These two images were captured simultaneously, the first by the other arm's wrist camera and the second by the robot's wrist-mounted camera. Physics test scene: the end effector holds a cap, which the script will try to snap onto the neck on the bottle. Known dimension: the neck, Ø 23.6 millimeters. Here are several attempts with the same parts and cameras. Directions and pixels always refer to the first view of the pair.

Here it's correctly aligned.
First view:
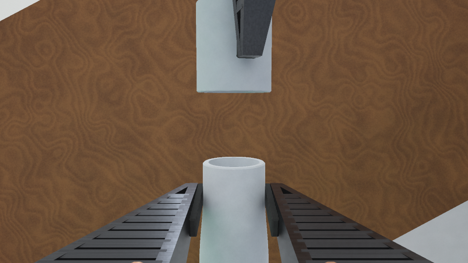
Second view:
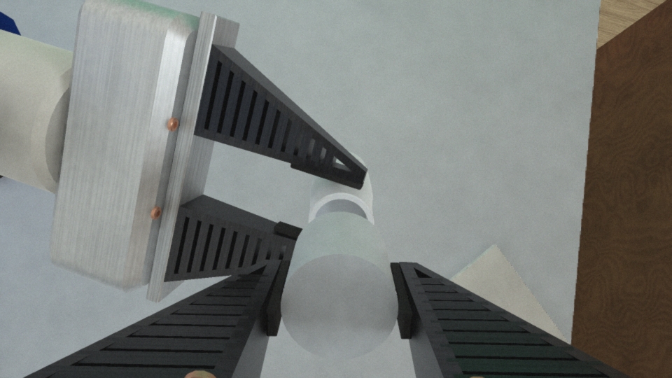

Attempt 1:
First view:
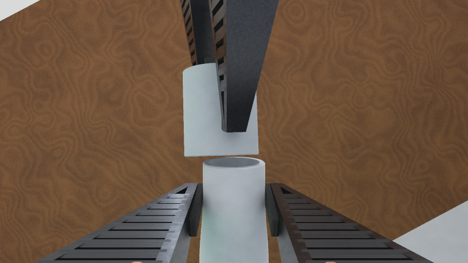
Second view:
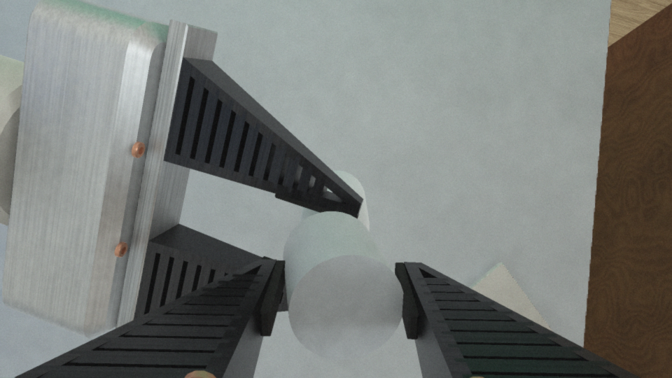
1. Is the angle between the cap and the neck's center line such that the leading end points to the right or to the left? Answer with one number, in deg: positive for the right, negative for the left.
2
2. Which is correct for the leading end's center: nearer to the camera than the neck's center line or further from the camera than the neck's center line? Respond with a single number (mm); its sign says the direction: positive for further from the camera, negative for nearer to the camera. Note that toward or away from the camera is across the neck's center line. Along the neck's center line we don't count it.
-1.9
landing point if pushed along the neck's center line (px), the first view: (221, 162)

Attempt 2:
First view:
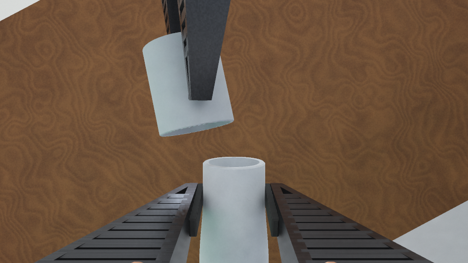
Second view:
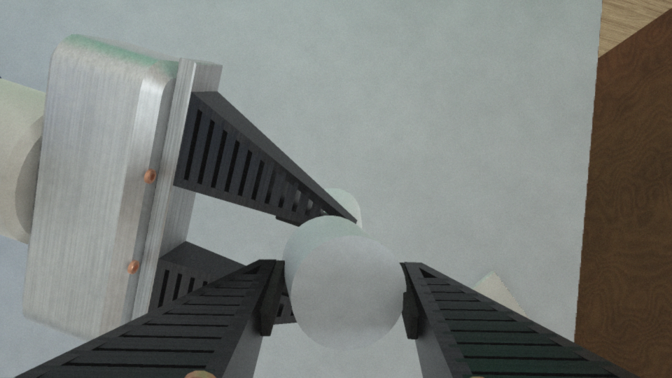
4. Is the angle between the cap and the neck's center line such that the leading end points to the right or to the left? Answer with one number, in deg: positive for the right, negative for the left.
12
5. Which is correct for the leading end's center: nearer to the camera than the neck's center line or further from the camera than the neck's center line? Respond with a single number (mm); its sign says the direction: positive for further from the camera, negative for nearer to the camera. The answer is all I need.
-2.5
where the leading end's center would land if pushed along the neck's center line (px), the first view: (197, 163)
